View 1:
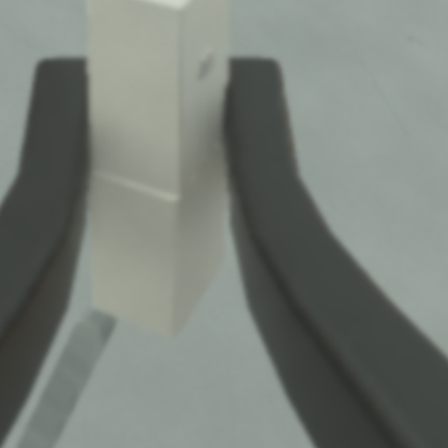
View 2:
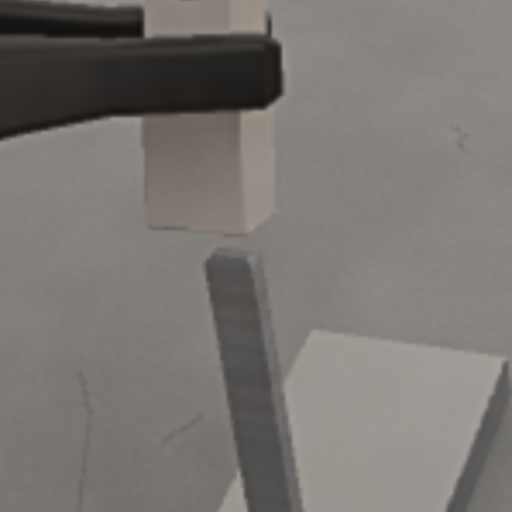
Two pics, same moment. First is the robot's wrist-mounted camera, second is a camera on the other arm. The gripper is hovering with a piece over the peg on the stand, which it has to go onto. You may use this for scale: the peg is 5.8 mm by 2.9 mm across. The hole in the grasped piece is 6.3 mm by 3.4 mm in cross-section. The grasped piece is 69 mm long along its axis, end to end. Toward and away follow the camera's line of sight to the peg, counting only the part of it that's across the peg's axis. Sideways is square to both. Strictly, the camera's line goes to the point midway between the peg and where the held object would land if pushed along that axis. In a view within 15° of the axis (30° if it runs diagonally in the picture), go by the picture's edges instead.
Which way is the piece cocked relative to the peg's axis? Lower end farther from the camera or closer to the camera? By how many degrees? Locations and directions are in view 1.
1° closer
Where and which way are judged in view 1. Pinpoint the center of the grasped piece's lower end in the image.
(160, 283)
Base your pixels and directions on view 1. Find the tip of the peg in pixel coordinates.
(104, 307)
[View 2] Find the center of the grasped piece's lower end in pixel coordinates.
(211, 220)
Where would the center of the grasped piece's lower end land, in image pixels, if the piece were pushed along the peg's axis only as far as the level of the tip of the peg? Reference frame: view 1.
(136, 329)
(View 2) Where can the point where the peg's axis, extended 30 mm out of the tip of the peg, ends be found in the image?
(192, 22)
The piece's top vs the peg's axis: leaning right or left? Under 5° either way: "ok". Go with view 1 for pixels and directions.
left
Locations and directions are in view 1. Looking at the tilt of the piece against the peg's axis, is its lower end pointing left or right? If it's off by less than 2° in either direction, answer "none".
right
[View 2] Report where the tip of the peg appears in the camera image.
(231, 252)
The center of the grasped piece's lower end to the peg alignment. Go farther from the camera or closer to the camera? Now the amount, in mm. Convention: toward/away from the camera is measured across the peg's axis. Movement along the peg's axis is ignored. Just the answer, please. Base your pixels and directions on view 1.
0 mm
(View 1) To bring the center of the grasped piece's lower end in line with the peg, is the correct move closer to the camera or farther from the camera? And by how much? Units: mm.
0 mm
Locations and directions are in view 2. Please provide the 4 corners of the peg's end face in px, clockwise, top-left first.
(216, 246), (252, 251), (247, 259), (211, 254)
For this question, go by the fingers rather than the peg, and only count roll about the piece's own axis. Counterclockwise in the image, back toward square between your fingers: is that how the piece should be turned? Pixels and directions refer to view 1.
Yes
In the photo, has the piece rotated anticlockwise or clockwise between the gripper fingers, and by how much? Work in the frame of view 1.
It has rotated 27° clockwise between the fingers.
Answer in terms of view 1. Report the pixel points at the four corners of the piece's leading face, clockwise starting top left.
(146, 230), (227, 258), (175, 342), (89, 309)
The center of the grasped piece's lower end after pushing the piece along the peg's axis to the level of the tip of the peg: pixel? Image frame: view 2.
(220, 274)
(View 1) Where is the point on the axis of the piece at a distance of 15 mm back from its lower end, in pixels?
(160, 154)
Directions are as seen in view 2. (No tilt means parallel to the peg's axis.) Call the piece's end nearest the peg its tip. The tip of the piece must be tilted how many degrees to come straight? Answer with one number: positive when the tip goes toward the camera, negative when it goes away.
-20°
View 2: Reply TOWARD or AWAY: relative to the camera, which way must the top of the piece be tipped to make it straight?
TOWARD
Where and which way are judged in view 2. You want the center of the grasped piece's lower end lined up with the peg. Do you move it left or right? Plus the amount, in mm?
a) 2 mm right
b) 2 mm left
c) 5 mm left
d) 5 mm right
a
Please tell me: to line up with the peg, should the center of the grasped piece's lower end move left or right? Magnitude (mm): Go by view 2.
2 mm right
